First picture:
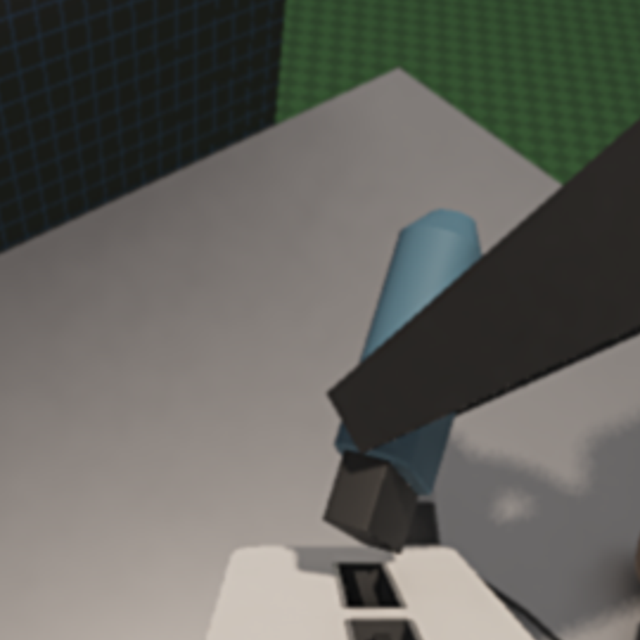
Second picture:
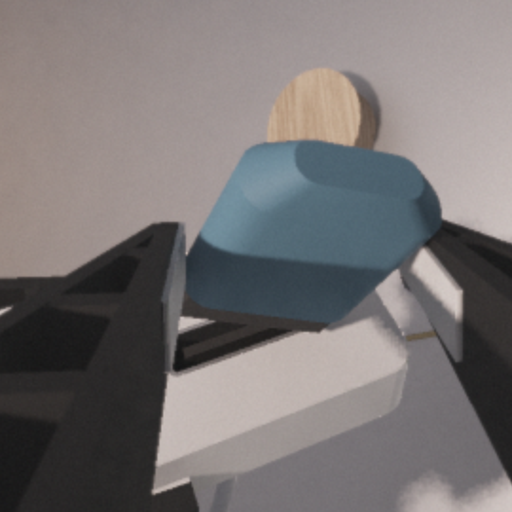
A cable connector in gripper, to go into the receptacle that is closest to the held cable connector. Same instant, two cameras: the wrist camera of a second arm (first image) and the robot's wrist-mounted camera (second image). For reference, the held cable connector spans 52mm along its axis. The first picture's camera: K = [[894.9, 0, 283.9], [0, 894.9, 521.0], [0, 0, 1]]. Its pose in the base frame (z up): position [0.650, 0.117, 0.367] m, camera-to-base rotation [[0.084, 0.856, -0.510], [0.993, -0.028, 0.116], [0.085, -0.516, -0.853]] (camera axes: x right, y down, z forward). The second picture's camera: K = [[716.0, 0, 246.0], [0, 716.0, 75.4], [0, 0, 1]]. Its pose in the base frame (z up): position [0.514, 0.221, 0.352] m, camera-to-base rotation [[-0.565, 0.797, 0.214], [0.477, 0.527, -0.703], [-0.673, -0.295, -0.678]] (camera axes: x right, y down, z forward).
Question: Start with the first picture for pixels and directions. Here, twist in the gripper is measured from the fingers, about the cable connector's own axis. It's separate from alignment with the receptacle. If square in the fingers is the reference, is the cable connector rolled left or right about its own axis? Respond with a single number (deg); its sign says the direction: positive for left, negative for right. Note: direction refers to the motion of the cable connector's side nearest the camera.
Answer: 2
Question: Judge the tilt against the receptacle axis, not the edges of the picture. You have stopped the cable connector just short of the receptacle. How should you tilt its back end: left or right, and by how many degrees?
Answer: Left, 17°
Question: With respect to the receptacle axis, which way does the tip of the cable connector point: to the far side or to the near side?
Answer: Near side
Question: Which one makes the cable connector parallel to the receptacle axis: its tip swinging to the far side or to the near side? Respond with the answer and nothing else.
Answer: Far side
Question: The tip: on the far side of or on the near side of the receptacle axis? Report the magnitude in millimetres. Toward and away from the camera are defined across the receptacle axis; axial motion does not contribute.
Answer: 2.0 mm to the far side
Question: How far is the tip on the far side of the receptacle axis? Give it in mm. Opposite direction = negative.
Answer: 2.0
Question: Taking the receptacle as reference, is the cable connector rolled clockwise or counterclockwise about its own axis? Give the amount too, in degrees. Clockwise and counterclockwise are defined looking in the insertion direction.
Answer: 19° clockwise
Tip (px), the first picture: (364, 539)
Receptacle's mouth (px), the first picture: (366, 583)
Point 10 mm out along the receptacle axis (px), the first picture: (366, 521)
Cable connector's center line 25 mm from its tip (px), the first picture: (409, 393)
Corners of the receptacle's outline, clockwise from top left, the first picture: (336, 563), (381, 562), (401, 608), (347, 608)
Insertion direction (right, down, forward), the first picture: [0.01, 0.99, 0.17]
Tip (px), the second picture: (249, 307)
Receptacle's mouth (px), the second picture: (240, 331)
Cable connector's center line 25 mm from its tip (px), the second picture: (294, 251)
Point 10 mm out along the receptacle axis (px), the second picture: (239, 300)
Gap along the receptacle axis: 6.8 mm
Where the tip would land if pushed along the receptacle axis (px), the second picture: (249, 327)
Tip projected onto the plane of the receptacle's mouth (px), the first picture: (364, 580)
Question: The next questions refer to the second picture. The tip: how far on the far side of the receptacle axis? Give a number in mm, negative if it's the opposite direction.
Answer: 0.8
